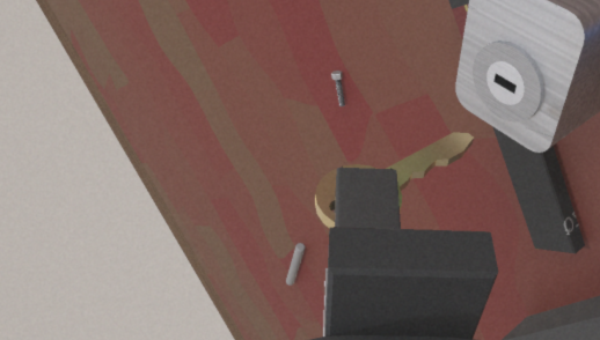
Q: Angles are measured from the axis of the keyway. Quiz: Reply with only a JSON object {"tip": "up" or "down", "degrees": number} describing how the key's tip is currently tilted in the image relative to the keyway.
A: {"tip": "down", "degrees": 3.2}

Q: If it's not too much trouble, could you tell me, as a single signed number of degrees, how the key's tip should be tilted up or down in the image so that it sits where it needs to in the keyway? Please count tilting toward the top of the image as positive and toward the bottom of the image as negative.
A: +3.2°

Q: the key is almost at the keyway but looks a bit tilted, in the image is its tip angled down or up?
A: its tip is angled down.

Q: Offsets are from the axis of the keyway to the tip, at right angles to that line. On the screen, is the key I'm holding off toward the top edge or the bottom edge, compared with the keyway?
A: bottom

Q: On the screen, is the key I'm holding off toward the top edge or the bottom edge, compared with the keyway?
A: bottom

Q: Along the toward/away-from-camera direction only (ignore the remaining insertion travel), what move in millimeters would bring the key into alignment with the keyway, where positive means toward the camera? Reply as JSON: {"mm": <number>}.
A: {"mm": -3.4}

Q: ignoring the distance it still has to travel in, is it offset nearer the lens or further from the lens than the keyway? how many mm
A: nearer the lens, 3.4 mm

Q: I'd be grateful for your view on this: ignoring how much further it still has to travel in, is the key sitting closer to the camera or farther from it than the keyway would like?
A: closer
